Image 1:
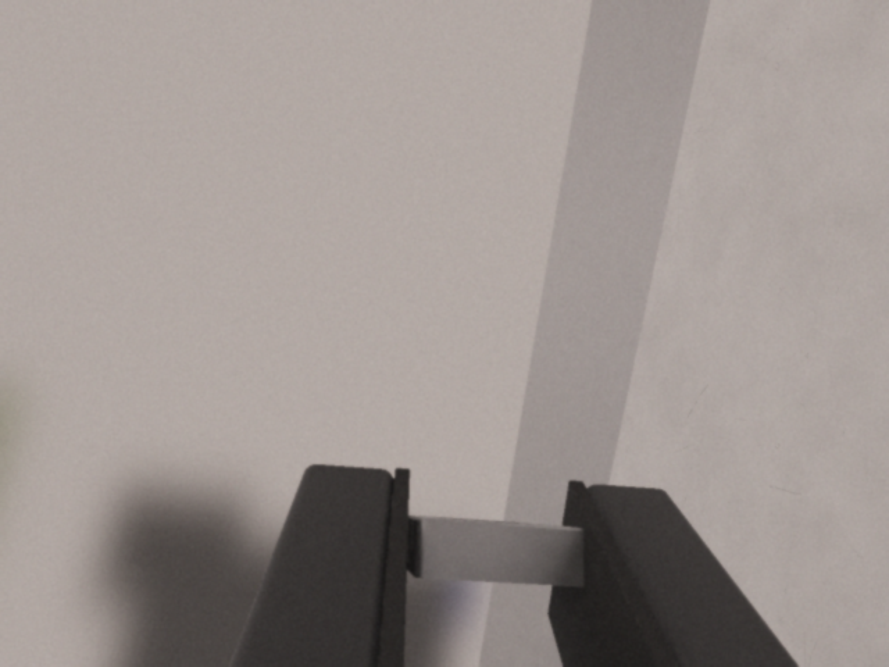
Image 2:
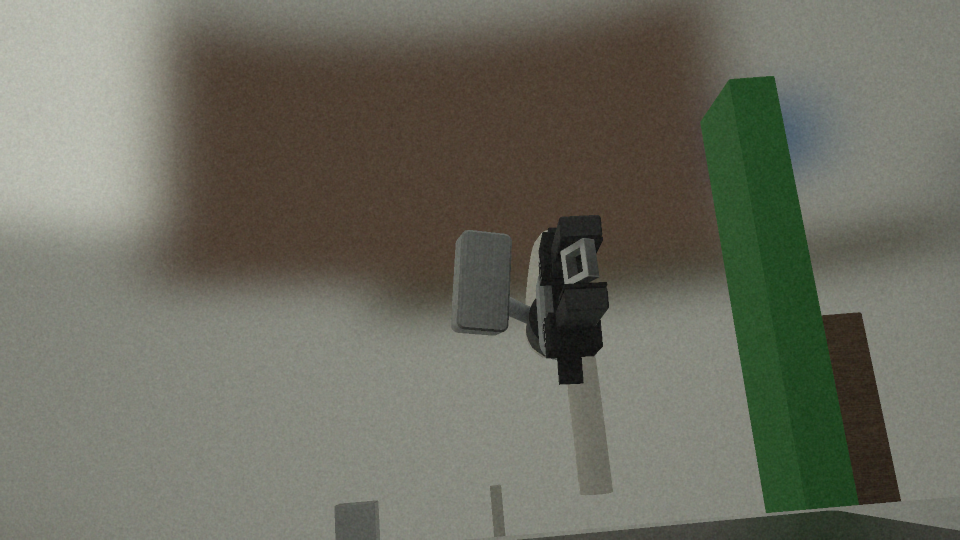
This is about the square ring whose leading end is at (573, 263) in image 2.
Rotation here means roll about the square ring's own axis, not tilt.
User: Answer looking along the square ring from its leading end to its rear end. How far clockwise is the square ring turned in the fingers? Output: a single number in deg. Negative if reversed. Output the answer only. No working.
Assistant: -5
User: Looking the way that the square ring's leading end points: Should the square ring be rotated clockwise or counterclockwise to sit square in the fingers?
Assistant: Counterclockwise
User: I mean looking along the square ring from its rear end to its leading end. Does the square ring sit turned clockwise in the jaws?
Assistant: Yes
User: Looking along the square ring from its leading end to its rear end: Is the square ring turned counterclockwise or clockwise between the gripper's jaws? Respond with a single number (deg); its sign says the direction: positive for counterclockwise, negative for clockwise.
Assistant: +5
